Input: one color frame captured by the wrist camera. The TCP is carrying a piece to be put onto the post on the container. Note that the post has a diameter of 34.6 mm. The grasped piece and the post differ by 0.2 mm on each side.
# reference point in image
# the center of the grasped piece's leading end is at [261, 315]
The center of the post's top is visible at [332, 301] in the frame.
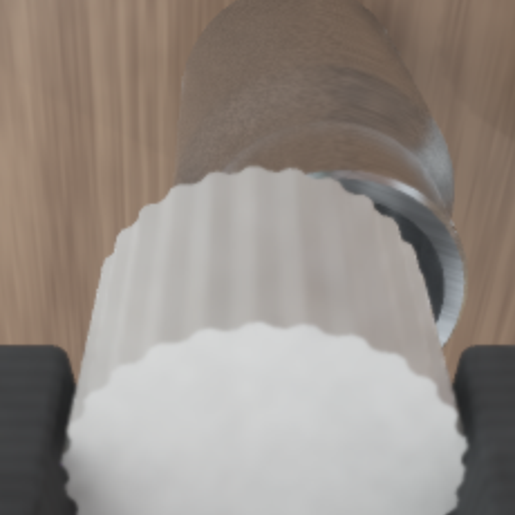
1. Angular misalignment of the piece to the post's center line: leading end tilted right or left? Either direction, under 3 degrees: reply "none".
none
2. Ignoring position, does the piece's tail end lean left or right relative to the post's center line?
Left
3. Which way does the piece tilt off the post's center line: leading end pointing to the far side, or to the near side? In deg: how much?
Near side, 4 degrees
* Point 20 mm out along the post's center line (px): [352, 399]
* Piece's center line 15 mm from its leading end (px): [263, 395]
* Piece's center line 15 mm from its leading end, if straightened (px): [267, 388]
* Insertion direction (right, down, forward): [-0.04, -0.62, 0.79]
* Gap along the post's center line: 1.7 mm
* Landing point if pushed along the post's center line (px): [261, 308]
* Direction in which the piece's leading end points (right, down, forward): [-0.02, -0.67, 0.74]
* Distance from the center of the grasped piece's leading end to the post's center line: 9.1 mm
